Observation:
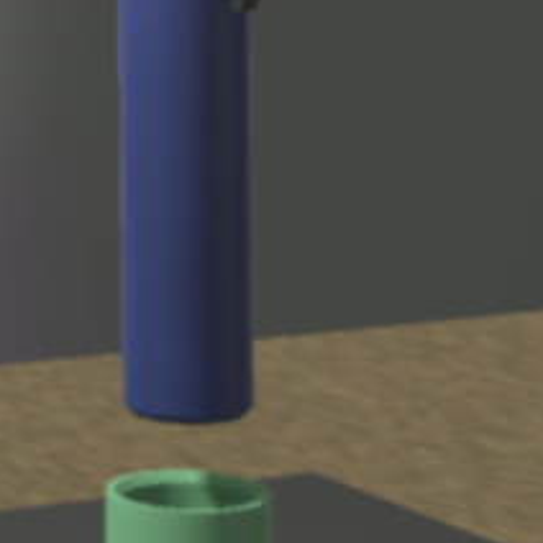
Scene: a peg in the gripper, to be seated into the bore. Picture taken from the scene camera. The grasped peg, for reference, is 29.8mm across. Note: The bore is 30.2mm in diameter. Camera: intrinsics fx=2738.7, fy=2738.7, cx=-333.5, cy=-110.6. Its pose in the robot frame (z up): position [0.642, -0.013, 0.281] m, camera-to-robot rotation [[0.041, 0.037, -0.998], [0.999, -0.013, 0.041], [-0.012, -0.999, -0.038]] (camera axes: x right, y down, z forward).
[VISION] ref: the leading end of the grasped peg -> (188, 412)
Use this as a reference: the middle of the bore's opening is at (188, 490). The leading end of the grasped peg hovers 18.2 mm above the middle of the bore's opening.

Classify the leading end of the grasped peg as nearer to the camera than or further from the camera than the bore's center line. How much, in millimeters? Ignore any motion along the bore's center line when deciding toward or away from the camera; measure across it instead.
Hard to tell from this view: probably between 6.0 mm nearer and 4.0 mm further. I'd look again from closer, or from another side.

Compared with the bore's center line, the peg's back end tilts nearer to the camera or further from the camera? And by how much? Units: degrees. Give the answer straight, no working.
further, 0.3 degrees

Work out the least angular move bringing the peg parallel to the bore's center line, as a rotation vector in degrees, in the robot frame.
[0, 0, 0]

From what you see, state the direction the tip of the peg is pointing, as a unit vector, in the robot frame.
[0.01, 0.00, -1.00]

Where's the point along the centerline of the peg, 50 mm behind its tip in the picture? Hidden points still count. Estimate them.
(186, 195)

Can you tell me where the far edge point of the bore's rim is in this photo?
(188, 474)

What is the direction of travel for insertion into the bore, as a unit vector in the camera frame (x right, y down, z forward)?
[0.01, 1.00, 0.04]

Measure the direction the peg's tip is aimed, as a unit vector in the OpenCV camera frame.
[0.01, 1.00, 0.03]

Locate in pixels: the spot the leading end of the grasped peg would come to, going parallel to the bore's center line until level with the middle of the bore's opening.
(188, 490)
